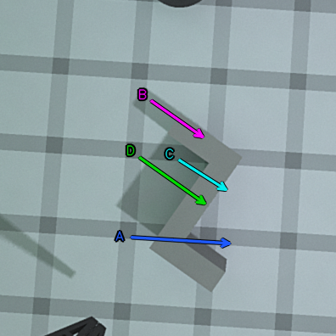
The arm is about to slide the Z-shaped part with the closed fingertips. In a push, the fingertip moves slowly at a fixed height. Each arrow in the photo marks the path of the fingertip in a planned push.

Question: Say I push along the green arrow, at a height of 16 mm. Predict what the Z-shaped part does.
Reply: It slides along with almost no turn.

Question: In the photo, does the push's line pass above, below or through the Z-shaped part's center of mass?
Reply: Through it

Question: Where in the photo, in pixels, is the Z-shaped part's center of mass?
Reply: (198, 200)

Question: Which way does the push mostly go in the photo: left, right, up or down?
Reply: right

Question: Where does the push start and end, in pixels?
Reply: From (140, 157) to (204, 203)
